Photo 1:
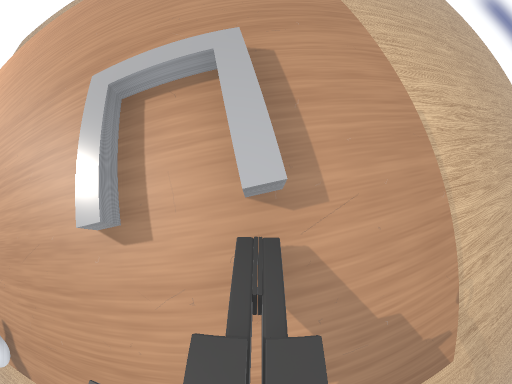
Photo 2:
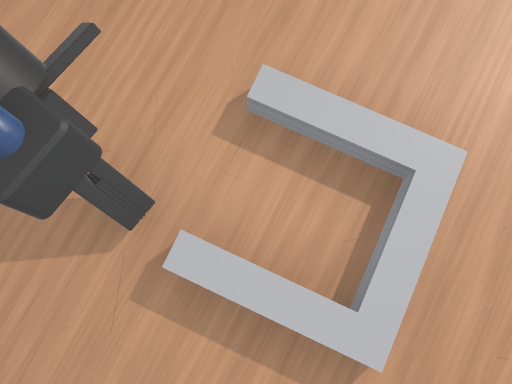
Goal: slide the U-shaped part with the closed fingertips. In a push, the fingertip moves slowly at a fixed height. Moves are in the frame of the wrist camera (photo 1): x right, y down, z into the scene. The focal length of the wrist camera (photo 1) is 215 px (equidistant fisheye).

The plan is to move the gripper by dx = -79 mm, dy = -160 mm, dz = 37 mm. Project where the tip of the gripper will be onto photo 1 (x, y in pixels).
(170, 52)

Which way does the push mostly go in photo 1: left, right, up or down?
up

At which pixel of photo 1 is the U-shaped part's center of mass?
(161, 100)

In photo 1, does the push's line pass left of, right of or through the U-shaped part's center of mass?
Right of it

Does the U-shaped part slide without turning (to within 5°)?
No.

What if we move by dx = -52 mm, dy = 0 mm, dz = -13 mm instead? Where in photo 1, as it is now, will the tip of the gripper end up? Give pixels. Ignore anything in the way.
(164, 252)

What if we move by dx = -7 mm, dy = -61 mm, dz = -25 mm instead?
(243, 130)

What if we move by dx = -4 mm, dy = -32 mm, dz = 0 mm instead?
(251, 193)

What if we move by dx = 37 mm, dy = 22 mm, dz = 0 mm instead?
(318, 281)
